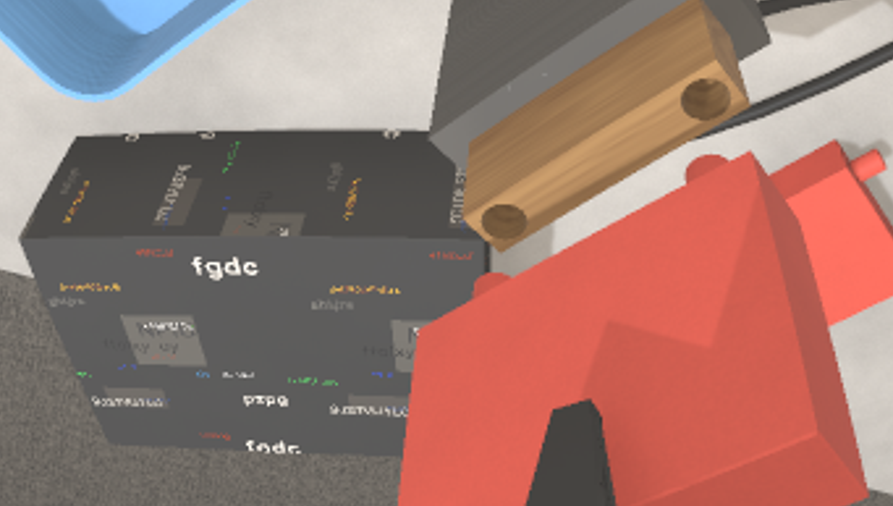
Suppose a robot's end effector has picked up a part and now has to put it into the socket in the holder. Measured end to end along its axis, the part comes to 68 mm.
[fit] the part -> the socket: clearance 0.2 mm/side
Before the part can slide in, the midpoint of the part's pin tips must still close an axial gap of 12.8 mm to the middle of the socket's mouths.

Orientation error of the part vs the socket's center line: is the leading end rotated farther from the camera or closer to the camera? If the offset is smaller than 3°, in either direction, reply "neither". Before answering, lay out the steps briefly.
Leading end at (597, 231)
50 mm back along its center line: (608, 452)
If it were straight, that would be at (608, 452)
The difference has a component of 0.0 px closer to the camera
At about 4.02 px/mm, that's 0.0 / 4.02 = 0.0 mm
Its rear end leans asin(0.0 / 50) = 0° that way
=> neither
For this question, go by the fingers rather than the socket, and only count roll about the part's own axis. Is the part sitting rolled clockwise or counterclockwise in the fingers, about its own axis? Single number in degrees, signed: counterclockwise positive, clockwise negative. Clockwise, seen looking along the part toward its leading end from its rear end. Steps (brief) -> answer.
Across its leading end, its midline runs from (479, 296) to (729, 161)
Square in the fingers, that would run from (463, 278) to (742, 182)
So it's rolled about 11° counterclockwise
=> 11
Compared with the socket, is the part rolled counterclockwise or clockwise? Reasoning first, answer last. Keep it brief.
Across its leading end, its midline runs from (479, 296) to (729, 161)
Matched to the socket, that would run from (482, 298) to (727, 157)
So it's rolled about 2° clockwise
=> Clockwise
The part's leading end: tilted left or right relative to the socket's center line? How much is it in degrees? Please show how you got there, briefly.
Leading end at (597, 231)
50 mm back along its center line: (608, 452)
If it were straight, that would be at (608, 452)
The difference has a component of 0.0 px right
At about 6.74 px/mm, that's 0.0 / 6.74 = 0.0 mm
Its rear end leans asin(0.0 / 50) = 0° that way
=> 0°
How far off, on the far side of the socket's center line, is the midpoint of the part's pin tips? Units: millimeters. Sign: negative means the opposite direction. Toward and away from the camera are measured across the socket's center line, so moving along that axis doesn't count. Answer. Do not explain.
6.2
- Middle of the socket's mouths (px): (600, 162)
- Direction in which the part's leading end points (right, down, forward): [0.01, -0.78, 0.63]
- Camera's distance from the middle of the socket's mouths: 18.4 cm
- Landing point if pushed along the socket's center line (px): (595, 188)
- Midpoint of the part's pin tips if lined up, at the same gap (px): (603, 204)
